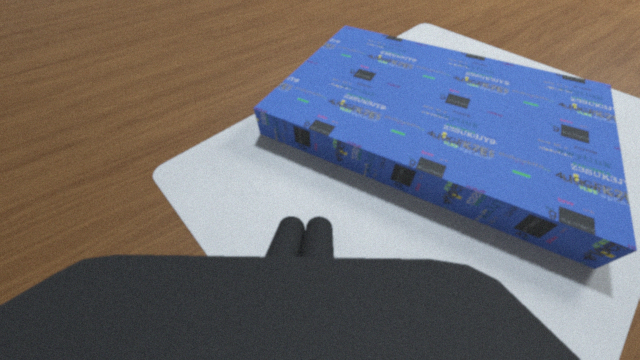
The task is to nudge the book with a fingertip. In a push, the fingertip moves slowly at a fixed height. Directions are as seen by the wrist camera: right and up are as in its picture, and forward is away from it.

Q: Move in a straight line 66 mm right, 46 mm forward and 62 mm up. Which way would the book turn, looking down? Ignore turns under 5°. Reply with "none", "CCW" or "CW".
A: none
